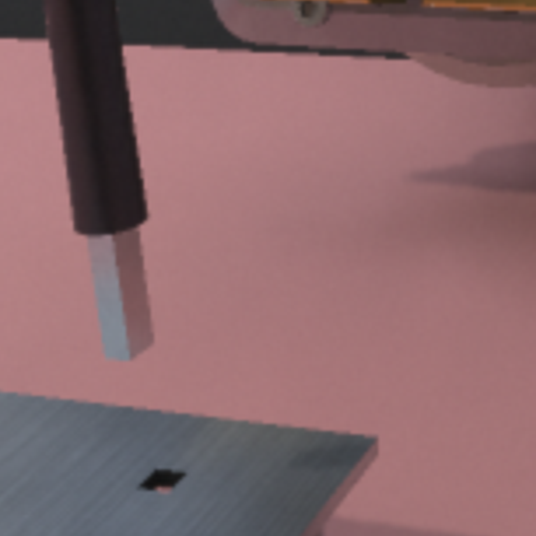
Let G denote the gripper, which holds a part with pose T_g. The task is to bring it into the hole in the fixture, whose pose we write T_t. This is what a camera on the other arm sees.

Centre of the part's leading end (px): (130, 351)
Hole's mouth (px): (162, 480)
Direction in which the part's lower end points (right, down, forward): [0.14, 0.89, 0.44]
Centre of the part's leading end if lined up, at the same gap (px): (158, 354)
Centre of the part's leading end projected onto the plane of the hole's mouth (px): (134, 476)
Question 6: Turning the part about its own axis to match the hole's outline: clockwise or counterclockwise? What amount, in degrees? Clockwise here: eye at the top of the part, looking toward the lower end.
Hard to tell from this view: somewhere between 2° counterclockwise and 36° counterclockwise. A closer look or another angle would help.
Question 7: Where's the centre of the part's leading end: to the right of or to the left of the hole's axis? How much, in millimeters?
Left, 2.2 mm
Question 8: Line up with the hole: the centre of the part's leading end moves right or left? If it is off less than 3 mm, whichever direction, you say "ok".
ok
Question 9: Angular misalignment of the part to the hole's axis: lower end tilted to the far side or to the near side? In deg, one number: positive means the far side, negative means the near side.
+1
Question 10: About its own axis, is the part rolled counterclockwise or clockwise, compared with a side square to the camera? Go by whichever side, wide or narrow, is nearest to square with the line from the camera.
Clockwise
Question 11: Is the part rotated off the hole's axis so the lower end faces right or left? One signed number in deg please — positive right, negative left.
+6
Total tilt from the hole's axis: 6°
